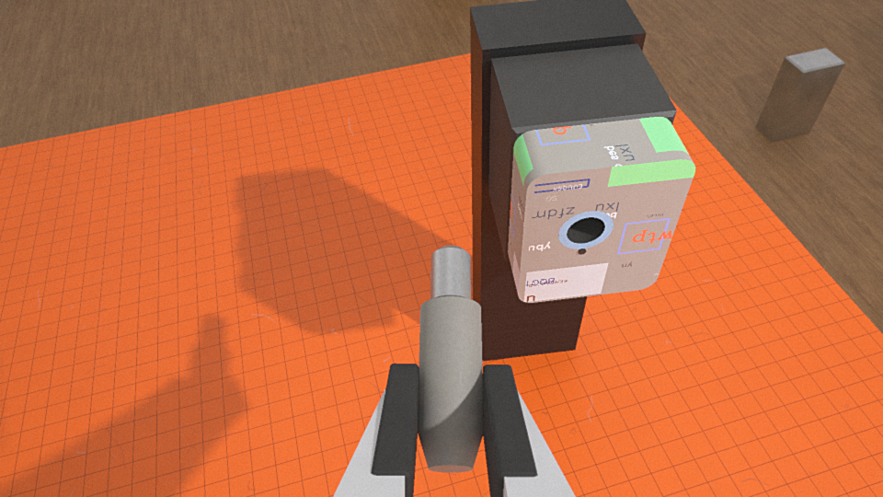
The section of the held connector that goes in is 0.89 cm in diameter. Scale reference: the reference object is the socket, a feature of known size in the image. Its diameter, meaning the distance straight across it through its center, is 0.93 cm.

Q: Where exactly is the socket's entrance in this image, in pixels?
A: (585, 230)

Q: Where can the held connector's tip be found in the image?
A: (450, 251)

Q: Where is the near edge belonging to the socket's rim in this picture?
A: (584, 218)

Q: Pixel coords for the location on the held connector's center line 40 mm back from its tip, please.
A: (450, 431)

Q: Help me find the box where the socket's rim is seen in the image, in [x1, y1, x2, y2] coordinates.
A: [566, 217, 605, 243]

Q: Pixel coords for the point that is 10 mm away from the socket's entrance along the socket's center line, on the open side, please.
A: (597, 262)

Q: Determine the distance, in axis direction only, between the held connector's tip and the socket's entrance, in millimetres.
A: 5.4 mm

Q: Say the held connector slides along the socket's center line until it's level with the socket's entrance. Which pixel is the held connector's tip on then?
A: (447, 234)

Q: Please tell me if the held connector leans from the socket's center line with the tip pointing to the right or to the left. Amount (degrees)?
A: Right, 10°

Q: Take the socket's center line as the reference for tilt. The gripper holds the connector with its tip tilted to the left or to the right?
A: The tip is tilted to the right.

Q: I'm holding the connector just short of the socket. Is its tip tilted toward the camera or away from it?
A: Toward the camera.

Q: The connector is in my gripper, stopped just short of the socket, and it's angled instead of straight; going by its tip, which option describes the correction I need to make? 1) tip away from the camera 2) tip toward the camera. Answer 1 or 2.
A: 1

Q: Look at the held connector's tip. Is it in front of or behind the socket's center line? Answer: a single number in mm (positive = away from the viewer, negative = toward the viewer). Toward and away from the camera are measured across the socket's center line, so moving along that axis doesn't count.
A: -11.3

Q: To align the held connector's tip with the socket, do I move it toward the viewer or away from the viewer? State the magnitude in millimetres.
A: Away, 11.3 mm

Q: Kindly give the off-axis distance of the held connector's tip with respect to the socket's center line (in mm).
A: 33.5 mm
